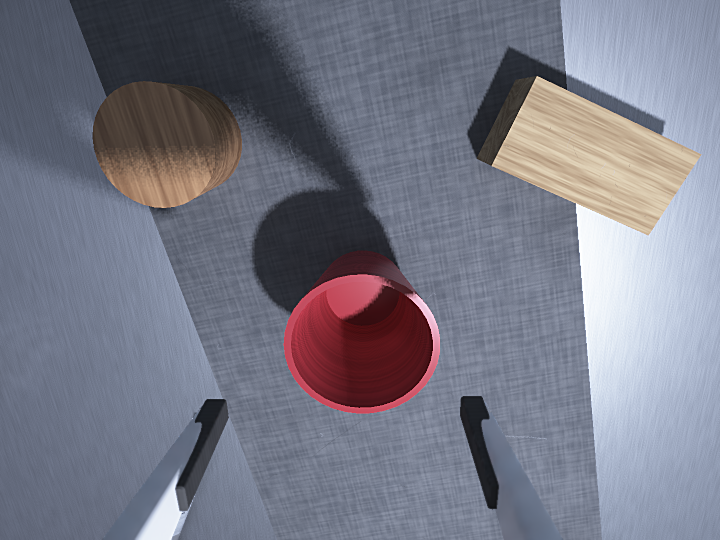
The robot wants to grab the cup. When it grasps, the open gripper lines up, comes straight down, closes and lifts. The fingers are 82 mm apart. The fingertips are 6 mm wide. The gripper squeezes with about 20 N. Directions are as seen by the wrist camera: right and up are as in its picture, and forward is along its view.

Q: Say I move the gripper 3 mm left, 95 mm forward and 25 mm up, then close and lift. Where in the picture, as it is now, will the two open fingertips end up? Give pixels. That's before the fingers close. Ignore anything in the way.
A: (271, 313) and (417, 311)

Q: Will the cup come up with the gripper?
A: No
